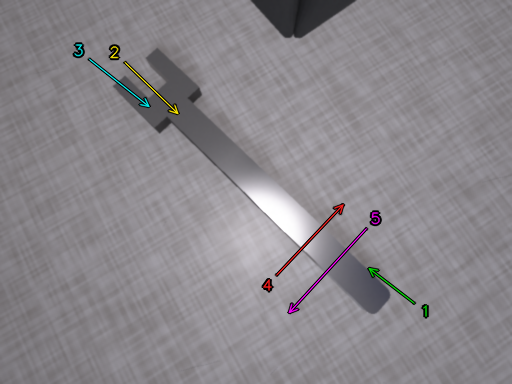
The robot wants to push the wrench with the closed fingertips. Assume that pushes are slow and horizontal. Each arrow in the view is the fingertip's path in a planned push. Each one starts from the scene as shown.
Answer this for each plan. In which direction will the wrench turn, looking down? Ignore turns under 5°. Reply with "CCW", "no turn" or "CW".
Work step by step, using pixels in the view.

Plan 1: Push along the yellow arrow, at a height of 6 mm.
Center of mass: [239, 168]
Path: [124, 62] to [177, 113]
Looking along the push, its line passes 2 mm right of the center of mass.
That leaves almost no lever to turn it.
Answer: no turn

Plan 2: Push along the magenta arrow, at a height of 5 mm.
Center of mass: [239, 168]
Path: [366, 228] to [289, 312]
Looking along the push, its line passes 84 mm left of the center of mass.
Pushing on the left turns it clockwise.
Answer: CW
